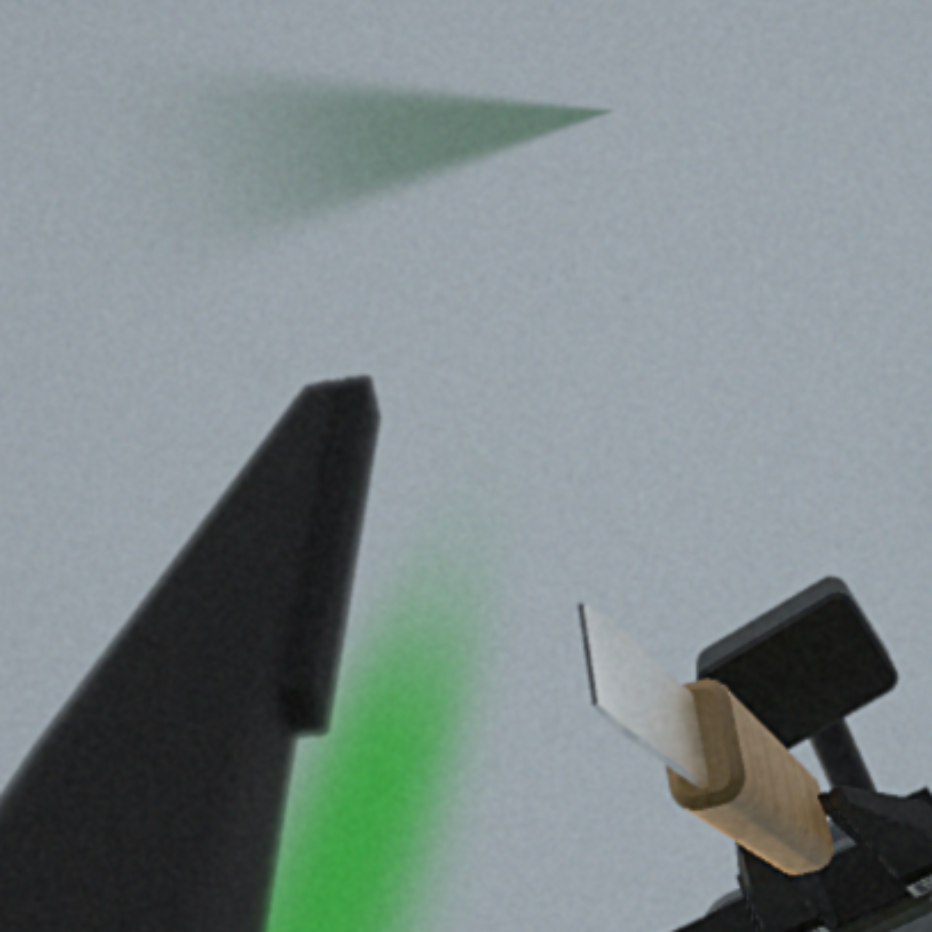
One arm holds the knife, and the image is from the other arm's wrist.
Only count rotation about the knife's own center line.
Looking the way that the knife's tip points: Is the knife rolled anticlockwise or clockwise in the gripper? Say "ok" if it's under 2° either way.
Anticlockwise
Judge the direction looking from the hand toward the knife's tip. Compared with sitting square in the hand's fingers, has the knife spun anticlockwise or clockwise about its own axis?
Anticlockwise
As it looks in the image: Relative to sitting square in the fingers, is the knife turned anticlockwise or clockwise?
Clockwise
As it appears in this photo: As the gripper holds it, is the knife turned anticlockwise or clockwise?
Clockwise
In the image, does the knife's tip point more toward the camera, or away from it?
Toward
